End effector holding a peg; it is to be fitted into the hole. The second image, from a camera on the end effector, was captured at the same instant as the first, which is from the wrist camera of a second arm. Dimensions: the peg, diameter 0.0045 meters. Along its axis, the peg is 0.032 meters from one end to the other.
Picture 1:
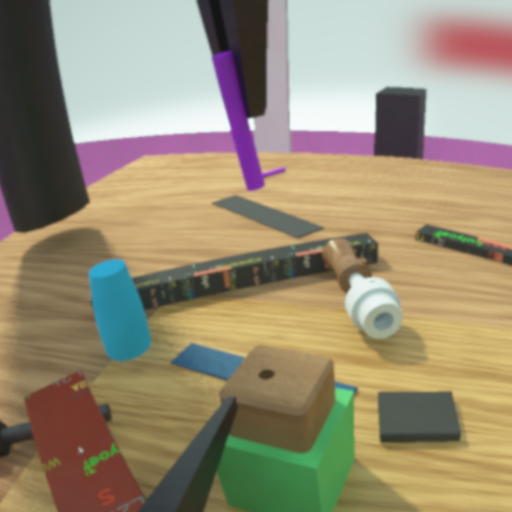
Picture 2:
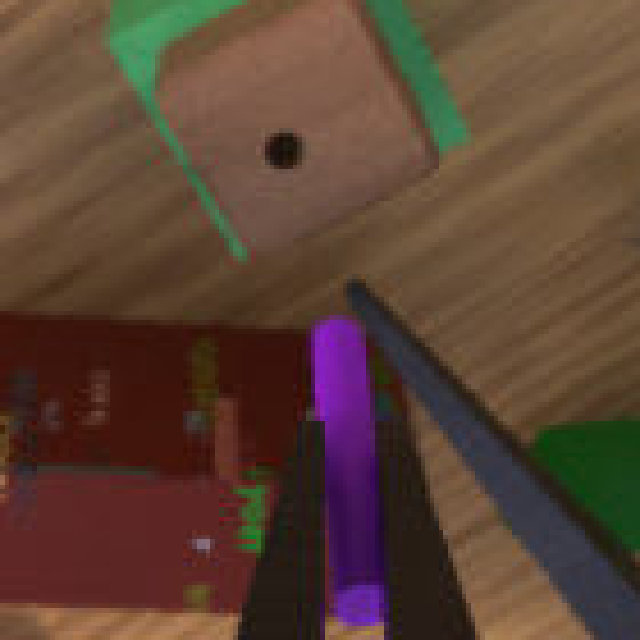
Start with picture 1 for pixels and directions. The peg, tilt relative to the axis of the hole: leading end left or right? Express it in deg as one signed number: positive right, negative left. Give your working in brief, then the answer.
Leading end at x=256, y=186
30 mm back along its center line: x=224, y=64
If it were straight, that would be at x=248, y=59
The difference has a component of 24.2 px left
At about 4.71 px/mm, that's 24.2 / 4.71 = 5.1 mm
Its tail end leans asin(5.1 / 30) = 10° that way, so its leading end points right
Final answer: 10
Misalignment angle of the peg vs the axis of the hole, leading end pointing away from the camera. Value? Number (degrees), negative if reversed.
5
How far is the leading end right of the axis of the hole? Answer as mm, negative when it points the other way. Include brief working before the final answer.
Leading end at x=256, y=186, hole at x=266, y=374
Gap along the axis ≈ 55.4 mm
Pushed straight in, it lands at x=276, y=373
Its miss has a component of 9.8 px right
Scale that way ≈ 3.45 px/mm
Offset = 9.8 / 3.45 = 2.8 mm
Final answer: 2.8
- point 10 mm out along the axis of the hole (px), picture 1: x=262, y=346
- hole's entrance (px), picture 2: x=284, y=151
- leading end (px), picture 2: x=337, y=338
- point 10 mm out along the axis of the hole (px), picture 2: x=289, y=181
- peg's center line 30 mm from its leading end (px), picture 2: x=361, y=582
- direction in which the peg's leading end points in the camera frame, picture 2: [-0.07, -0.61, 0.79]
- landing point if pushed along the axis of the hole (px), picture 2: x=298, y=132
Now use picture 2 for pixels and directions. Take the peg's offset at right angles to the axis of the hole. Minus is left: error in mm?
2.0 mm
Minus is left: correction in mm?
-2.0 mm
